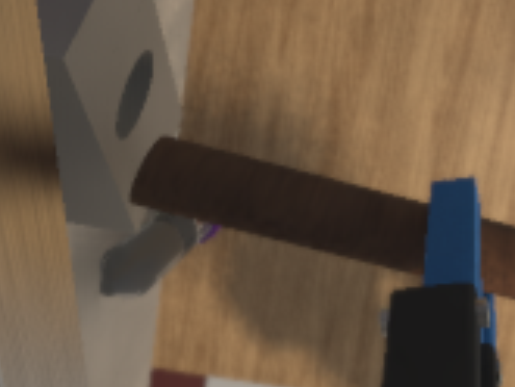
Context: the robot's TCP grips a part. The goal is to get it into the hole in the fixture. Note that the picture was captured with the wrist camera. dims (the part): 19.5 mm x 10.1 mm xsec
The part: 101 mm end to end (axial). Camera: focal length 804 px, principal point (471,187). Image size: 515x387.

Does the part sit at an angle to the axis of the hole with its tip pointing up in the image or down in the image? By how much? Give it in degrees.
up, 4 deg
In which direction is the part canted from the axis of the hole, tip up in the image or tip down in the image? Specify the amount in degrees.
up, 4 deg
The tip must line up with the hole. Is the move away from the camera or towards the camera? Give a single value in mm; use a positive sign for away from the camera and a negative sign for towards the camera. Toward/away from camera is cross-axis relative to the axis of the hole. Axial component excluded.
4
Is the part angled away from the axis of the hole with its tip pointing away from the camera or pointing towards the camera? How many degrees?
towards, 1 deg
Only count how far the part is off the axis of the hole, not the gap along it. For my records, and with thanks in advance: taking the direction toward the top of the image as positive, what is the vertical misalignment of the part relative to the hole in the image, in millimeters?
-15 mm
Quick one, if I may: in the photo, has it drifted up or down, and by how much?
Down, 15 mm
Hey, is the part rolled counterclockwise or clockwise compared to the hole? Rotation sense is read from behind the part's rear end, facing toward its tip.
clockwise
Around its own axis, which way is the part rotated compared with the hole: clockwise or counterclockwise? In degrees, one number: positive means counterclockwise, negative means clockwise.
-17
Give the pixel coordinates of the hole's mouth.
(135,94)
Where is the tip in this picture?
(149,168)
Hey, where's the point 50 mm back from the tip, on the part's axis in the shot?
(385,228)
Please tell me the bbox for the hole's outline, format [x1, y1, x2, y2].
[116, 49, 153, 139]
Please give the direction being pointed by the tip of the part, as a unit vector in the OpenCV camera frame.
[-0.96, -0.25, -0.09]
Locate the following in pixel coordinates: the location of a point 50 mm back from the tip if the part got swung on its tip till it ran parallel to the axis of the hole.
(389,211)
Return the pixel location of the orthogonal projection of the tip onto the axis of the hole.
(168,100)
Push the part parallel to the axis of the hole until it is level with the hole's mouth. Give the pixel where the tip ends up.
(116,162)
